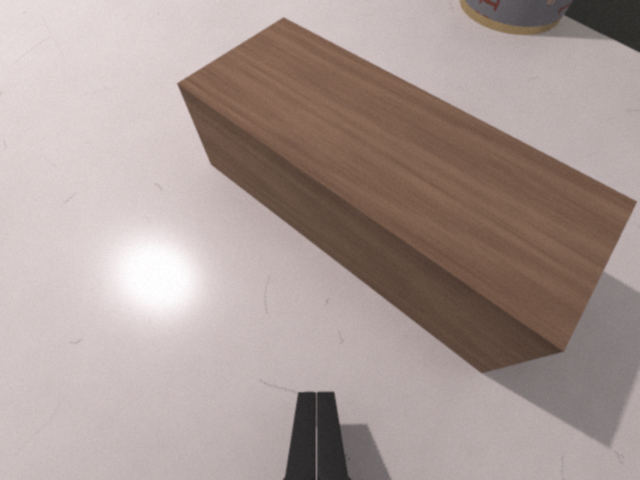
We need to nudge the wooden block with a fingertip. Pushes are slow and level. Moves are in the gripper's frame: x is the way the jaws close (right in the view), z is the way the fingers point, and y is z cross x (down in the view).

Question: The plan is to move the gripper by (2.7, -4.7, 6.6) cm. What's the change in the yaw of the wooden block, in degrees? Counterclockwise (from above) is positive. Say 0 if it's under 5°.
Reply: 15
